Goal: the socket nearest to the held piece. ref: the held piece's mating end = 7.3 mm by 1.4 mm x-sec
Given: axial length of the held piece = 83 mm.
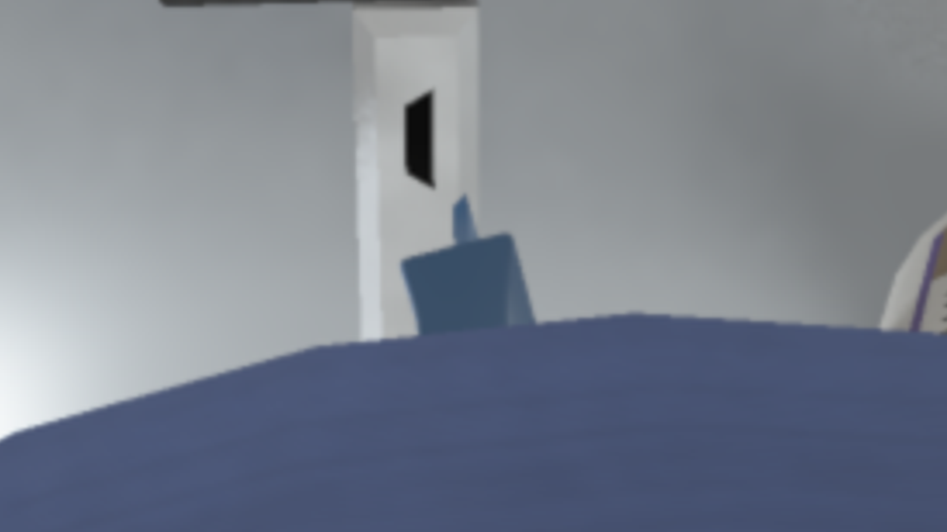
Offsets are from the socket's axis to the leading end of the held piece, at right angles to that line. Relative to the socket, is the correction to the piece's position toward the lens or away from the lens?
Toward the lens
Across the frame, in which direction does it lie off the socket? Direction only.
right
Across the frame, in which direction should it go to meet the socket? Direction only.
left
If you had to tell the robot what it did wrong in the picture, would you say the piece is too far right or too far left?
I'd say it's too far right.
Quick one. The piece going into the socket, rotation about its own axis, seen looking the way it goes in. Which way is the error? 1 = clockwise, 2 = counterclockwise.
2
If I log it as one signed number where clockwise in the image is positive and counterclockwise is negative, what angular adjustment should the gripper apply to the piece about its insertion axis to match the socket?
15°
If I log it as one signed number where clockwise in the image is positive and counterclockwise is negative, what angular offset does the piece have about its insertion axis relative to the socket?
-15°
